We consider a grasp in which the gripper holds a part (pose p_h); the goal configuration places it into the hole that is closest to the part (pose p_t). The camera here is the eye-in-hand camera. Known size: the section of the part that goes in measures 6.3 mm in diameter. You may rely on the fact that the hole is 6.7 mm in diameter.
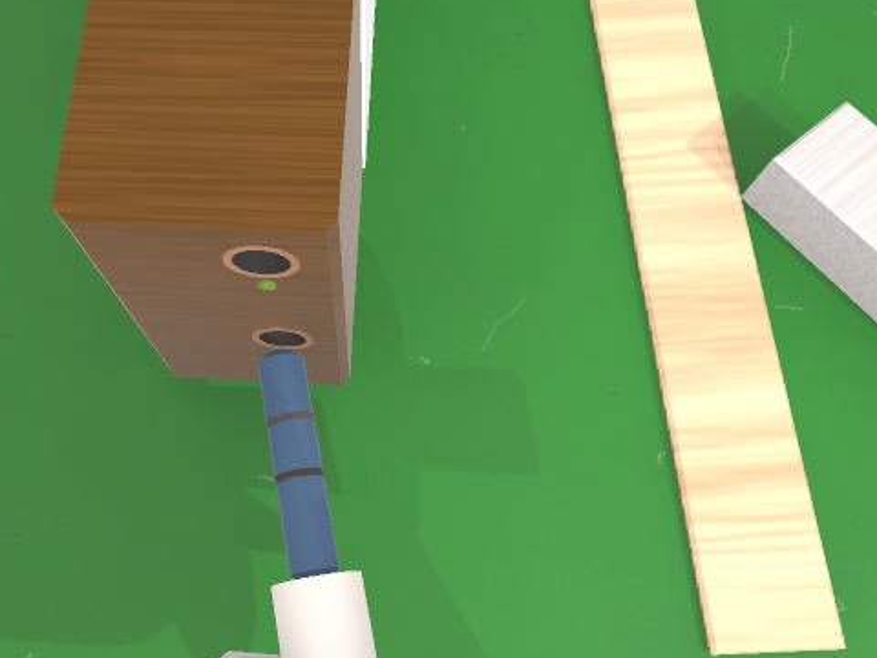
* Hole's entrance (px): (282, 338)
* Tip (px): (279, 355)
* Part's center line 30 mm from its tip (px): (316, 579)
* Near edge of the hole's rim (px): (283, 331)
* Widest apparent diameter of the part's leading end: 32 px
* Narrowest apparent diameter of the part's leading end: 10 px
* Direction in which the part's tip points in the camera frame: [-0.16, -0.93, 0.33]
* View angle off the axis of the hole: 71°
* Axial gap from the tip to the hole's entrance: 2.9 mm
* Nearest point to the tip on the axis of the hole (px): (280, 358)
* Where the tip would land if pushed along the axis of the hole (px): (281, 335)
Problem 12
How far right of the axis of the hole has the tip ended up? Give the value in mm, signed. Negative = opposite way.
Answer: -0.2
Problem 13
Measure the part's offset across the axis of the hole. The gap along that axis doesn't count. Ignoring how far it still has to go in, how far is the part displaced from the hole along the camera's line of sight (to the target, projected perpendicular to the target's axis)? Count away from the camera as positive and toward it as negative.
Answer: -1.5 mm
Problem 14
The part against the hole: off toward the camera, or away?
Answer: toward the camera
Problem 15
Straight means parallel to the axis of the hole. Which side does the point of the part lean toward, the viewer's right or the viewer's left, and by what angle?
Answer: The viewer's left, 14°
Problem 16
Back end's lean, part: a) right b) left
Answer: a
